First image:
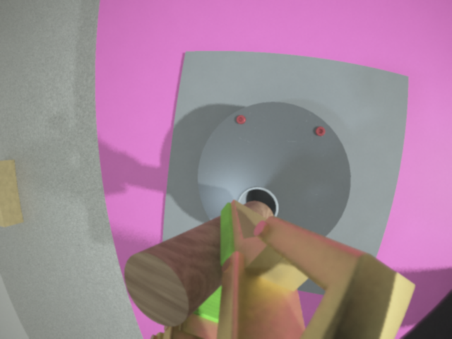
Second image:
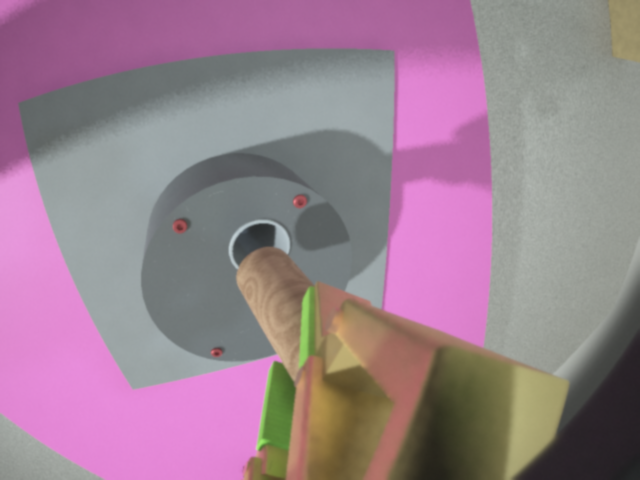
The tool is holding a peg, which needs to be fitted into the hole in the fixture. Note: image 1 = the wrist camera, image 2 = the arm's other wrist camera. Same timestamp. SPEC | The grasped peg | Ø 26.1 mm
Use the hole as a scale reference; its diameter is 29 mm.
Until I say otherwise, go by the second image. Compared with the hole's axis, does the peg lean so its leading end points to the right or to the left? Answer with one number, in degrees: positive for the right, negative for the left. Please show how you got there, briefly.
Leading end at (264, 273)
30 mm back along its center line: (293, 314)
If it were straight, that would be at (284, 315)
The difference has a component of 8.6 px to the right
At about 2.67 px/mm, that's 8.6 / 2.67 = 3.2 mm
Its rear end leans asin(3.2 / 30) = 6° that way, so its leading end points to the left
Answer: -6

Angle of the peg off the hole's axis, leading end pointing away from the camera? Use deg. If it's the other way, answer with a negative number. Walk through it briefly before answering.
If it were straight, the peg would be seen about 35° from end-on
It's seen about 39° from end-on
Its rear end leans 39 - 35 = 4° further from the camera, so its leading end points nearer to the camera
Answer: -4

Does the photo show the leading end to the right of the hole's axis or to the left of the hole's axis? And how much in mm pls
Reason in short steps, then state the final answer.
Leading end at (264, 273), hole at (260, 249)
Gap along the axis ≈ 24.3 mm
Pushed straight in, it lands at (252, 247)
Its miss has a component of 6.2 px to the left
Scale that way ≈ 1.98 px/mm
Offset = 6.2 / 1.98 = 3.1 mm
Answer: Left, 3.1 mm

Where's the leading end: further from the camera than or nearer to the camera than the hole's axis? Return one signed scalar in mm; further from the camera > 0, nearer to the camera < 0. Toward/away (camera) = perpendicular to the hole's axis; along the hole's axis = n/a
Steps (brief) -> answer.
The second image: leading end at (264, 273), hole at (260, 249)
The first image: leading end at (255, 220), hole at (257, 207)
Let g be the gap along the axis, d the offset away from the second image's camera, and s the offset to the right in the second image
s ≈ -3.1 mm
In the second image it looks 10.3 mm out along the axis: 0.52 g + 0.85 d + 0.01 s = 10.3
In the first image it looks 7.4 mm out along the axis: 0.3 g - 0.71 d + 0.64 s = 7.4
Solving: g = 24.5 mm, d = -2.9 mm
Answer: -2.9

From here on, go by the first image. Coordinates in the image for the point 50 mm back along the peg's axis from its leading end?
(222, 244)

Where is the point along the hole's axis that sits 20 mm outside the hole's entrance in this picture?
(251, 214)

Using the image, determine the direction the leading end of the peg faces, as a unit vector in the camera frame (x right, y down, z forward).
[0.42, -0.04, 0.91]

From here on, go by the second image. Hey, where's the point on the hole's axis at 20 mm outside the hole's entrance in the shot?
(270, 269)

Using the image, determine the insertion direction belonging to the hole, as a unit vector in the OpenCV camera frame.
[-0.38, -0.45, 0.81]

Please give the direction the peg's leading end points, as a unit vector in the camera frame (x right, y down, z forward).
[-0.48, -0.44, 0.76]

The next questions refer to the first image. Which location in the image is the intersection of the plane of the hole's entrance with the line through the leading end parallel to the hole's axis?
(261, 211)

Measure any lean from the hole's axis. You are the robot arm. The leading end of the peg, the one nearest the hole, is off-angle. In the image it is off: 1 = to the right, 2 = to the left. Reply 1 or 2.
1

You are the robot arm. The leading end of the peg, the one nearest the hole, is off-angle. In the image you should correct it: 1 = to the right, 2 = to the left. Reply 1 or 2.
2
